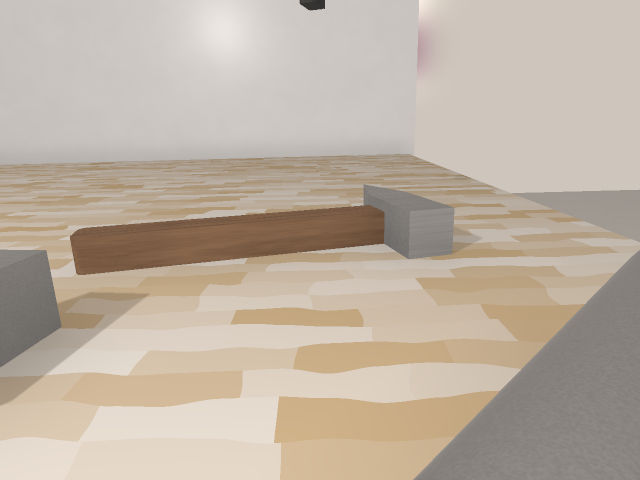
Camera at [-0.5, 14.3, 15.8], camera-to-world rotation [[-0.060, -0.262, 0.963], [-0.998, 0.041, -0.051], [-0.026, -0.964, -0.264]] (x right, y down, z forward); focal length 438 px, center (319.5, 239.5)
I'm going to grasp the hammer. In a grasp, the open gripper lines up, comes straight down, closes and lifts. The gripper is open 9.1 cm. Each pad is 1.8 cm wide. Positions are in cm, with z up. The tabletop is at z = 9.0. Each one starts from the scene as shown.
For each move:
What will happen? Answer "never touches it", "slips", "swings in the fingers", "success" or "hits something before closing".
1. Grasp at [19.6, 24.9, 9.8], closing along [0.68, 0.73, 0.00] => slips
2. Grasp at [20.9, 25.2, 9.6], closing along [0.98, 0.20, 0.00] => swings in the fingers
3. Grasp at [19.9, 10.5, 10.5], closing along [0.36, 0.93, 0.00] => hits something before closing
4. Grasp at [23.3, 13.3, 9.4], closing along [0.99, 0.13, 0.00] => success
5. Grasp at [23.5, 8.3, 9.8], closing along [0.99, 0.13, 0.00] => hits something before closing
